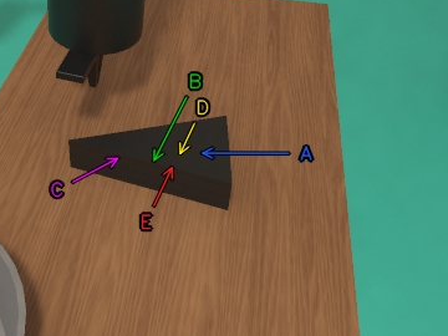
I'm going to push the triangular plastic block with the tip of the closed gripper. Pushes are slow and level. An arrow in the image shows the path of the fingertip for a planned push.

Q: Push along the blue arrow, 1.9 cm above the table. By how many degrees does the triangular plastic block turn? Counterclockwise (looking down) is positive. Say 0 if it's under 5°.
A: 0
